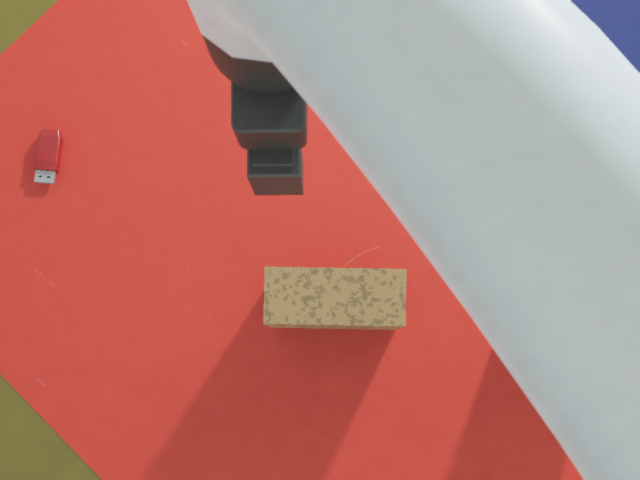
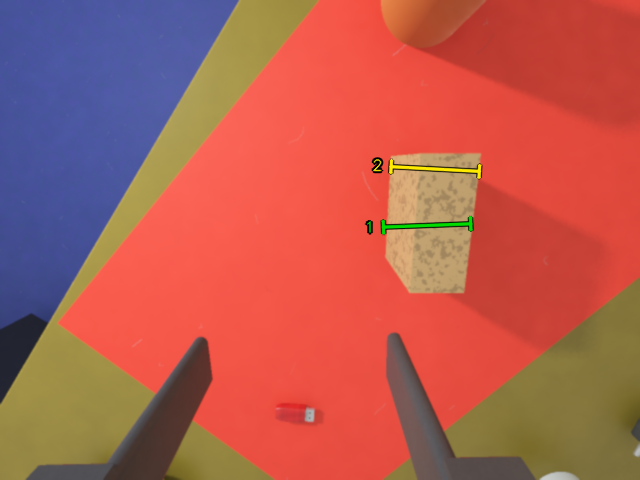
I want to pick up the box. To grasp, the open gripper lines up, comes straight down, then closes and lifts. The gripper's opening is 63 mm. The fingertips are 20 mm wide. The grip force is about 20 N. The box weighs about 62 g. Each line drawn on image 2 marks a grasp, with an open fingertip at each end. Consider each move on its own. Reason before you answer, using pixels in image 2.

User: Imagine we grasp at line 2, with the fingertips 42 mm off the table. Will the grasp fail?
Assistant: Open fingertips: (391, 166) and (479, 171)
Way in: clear.
The fingers overlap it by 37 mm from their tips.
Width at the pads: 35 mm
Once gripped, the pads press on it head-on.
Weight: about 62 g
Center of mass: (423, 216), 38 mm horizontally from the middle of where it's gripped
The pads can hold that.
Answer: No.

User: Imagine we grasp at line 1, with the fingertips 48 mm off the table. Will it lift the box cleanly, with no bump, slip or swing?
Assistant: Open fingertips: (383, 227) and (470, 223)
Way in: clear.
The fingers overlap it by 31 mm from their tips.
Width at the pads: 35 mm
Once gripped, the pads press on it head-on.
Weight: about 62 g
Center of mass: (423, 216), 5 mm horizontally from the middle of where it's gripped
The pads can hold that.
Answer: Yes
